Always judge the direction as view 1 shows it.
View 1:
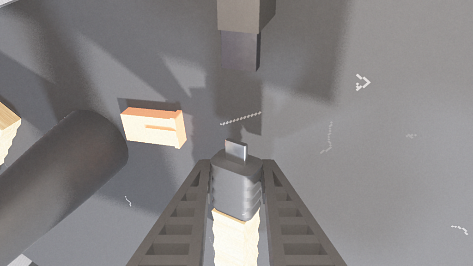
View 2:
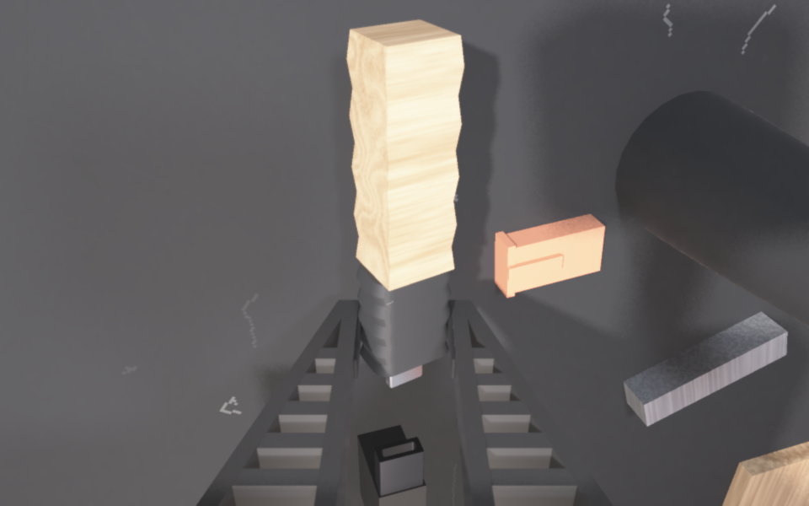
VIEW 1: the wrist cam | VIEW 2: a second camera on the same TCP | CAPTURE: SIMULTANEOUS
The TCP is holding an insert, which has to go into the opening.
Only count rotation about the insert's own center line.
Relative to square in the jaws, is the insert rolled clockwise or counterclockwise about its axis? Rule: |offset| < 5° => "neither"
Clockwise
